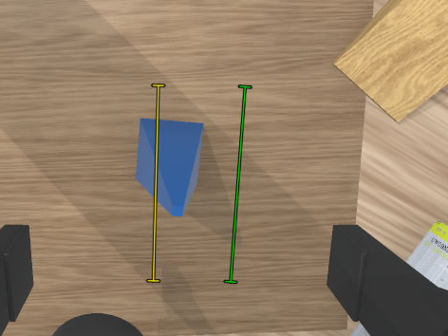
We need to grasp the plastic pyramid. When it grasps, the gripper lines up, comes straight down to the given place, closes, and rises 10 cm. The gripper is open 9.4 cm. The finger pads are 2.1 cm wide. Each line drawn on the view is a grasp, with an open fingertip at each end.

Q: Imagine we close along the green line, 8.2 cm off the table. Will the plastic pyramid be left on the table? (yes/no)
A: yes
